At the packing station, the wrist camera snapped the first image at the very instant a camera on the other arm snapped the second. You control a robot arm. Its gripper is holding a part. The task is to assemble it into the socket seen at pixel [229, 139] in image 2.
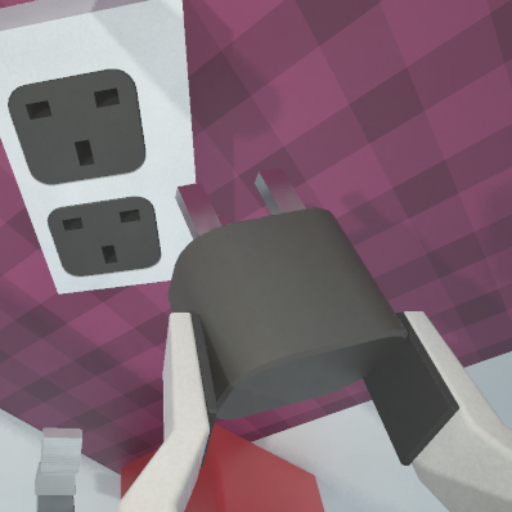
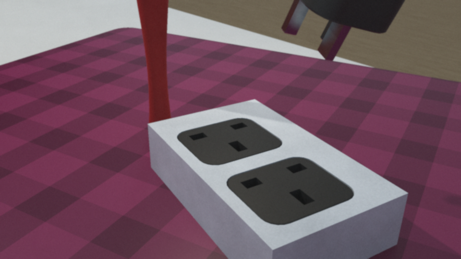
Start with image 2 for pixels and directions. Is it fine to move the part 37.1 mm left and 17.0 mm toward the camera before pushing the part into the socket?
Not yet. Tilt the part's back end 20.7° left and 5.7° away from the camera, pivoting on its tip. Twist it 10.6° counterclockwise, as seen from its back end. Then make that move, and push it straight in.
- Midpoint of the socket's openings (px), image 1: (79, 132)
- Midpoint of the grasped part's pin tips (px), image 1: (219, 206)
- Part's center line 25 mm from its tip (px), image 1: (256, 280)
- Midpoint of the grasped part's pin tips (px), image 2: (317, 47)
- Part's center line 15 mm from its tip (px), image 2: (332, 17)
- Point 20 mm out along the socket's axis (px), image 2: (229, 98)
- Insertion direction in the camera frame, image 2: [-0.01, 0.89, 0.45]
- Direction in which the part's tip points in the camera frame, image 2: [-0.35, 0.77, 0.53]
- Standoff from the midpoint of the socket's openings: 39.7 mm
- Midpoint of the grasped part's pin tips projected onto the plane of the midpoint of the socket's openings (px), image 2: (309, 127)
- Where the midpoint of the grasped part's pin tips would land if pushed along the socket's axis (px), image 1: (203, 136)
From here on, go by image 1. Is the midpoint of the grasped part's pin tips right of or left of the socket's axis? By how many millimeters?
40.6 mm right
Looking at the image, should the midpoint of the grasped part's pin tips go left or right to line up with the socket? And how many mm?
40.6 mm left
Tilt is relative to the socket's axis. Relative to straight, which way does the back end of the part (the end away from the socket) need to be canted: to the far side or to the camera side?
Camera side
